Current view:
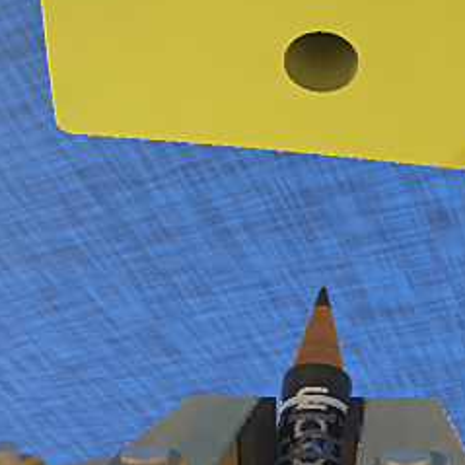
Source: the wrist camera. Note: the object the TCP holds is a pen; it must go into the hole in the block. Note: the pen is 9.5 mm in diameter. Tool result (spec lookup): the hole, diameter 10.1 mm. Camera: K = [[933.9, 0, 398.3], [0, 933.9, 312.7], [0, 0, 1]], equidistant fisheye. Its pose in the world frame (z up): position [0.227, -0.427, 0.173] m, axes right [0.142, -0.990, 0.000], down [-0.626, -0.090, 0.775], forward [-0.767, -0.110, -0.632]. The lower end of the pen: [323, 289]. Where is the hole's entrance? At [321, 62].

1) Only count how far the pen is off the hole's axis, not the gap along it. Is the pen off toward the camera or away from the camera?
away from the camera
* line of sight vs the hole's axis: 36 degrees

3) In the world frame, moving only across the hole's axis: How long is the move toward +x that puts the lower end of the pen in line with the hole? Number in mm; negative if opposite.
+30.5
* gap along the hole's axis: 13.5 mm
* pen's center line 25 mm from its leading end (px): [313, 435]

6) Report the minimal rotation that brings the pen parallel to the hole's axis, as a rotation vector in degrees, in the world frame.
[0, 0, 0]
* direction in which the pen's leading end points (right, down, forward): [0.00, -0.78, 0.63]
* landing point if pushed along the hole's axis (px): [328, 223]

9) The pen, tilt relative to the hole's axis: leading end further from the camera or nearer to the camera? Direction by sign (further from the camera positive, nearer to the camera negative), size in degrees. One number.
0

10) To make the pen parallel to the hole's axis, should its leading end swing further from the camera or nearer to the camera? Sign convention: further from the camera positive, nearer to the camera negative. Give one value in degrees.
0

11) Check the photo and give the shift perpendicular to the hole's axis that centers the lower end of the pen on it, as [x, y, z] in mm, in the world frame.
[30.5, 3.7, 0.0]
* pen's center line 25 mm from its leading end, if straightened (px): [314, 434]

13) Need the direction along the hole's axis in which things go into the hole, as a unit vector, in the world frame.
[0.00, 0.00, -1.00]
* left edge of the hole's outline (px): [283, 59]
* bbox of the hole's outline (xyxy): [283, 31, 358, 92]

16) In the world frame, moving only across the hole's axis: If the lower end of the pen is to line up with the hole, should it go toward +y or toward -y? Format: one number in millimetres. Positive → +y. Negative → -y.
+3.7
